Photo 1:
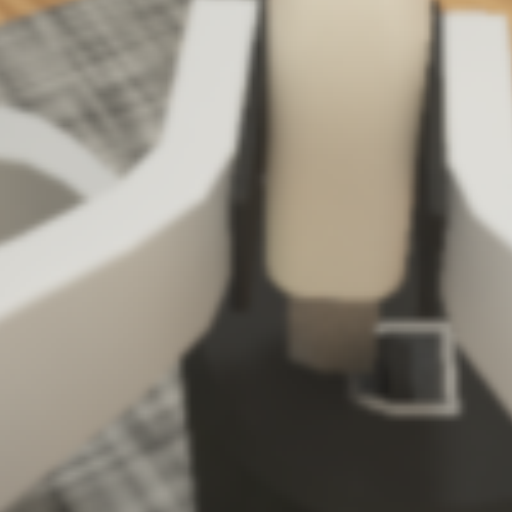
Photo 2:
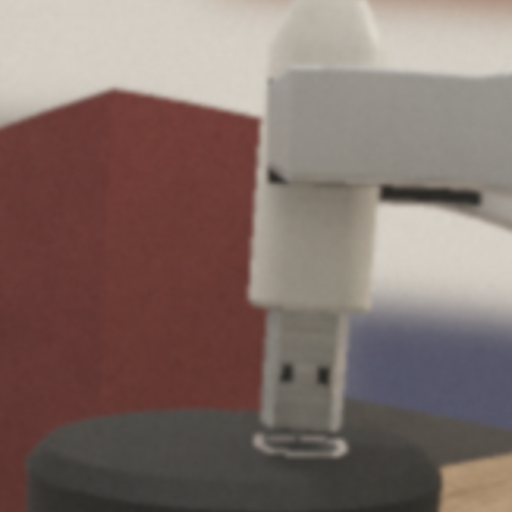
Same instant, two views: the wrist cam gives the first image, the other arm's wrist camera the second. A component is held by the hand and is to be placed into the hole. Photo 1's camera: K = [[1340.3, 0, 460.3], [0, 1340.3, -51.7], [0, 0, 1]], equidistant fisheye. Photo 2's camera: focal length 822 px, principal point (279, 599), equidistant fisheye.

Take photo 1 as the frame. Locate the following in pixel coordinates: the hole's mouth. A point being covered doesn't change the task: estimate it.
(400, 366)
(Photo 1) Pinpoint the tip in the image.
(332, 336)
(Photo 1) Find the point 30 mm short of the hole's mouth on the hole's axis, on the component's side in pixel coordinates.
(428, 121)
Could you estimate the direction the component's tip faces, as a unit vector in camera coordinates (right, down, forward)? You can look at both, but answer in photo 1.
[-0.10, 0.81, 0.58]
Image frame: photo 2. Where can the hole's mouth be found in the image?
(300, 446)
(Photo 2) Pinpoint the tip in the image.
(300, 425)
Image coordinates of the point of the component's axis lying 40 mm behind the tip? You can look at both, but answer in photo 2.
(327, 42)
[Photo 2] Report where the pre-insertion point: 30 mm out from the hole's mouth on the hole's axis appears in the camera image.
(318, 174)
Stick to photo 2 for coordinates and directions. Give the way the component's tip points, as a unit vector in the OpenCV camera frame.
[-0.07, 0.93, 0.37]
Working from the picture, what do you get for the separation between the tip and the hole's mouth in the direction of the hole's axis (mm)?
3.3 mm
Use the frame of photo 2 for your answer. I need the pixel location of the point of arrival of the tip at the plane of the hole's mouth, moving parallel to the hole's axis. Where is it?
(298, 457)
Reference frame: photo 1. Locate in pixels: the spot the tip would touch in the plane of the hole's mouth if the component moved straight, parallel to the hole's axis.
(331, 359)
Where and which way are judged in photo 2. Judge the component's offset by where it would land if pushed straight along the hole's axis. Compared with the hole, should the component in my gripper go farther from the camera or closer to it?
It should go farther from the camera.
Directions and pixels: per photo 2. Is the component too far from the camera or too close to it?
Too close to the camera, by 6.2 mm.
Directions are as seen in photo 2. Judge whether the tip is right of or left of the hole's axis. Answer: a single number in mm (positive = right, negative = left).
-0.2
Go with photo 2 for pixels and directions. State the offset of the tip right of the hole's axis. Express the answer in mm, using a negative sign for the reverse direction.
-0.2
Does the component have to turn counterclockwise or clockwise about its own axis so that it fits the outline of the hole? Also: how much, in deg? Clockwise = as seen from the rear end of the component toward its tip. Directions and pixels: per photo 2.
counterclockwise, 2°
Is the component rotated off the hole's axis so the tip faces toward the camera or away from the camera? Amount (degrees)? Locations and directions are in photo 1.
0°
